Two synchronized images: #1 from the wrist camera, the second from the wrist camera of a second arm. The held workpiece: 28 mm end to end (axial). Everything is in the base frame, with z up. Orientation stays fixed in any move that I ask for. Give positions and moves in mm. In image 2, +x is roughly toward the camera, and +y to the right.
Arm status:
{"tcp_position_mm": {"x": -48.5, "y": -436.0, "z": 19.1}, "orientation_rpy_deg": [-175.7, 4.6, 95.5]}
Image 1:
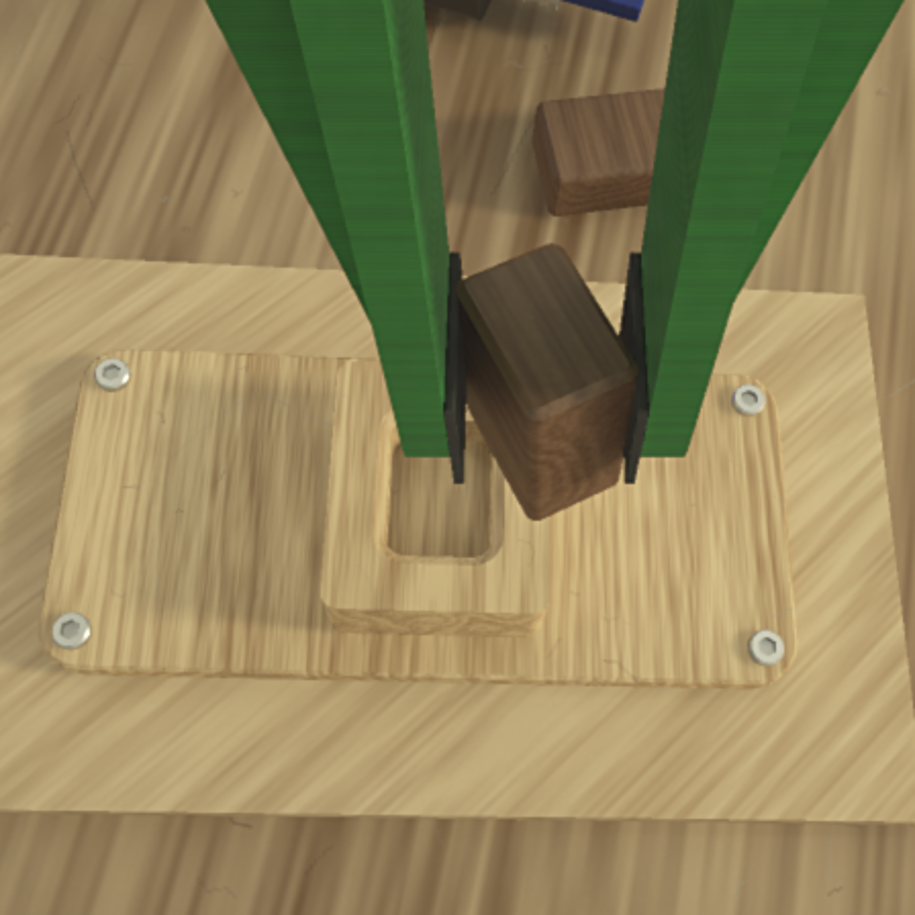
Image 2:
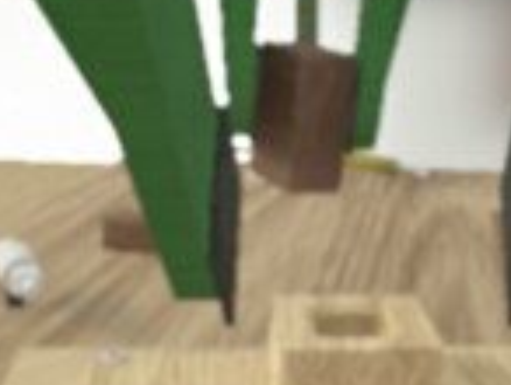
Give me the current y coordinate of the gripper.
-436.0 mm
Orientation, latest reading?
[-175.7, 4.6, 95.5]
